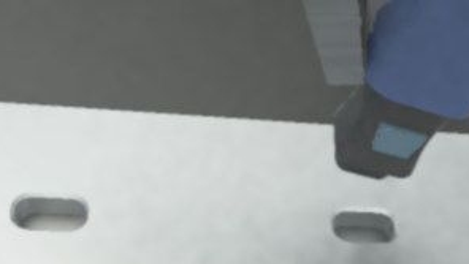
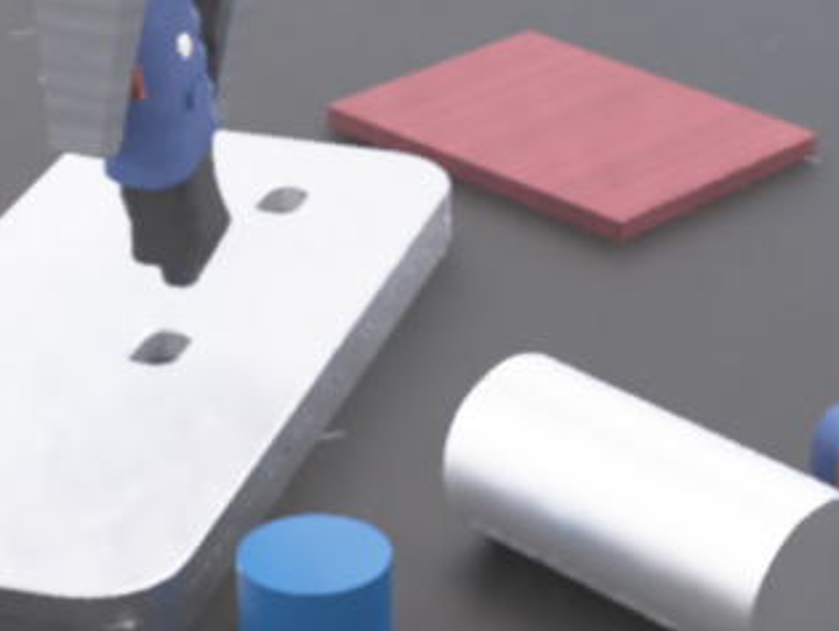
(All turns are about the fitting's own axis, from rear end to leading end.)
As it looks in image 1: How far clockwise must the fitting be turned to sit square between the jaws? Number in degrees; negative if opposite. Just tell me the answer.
3.2
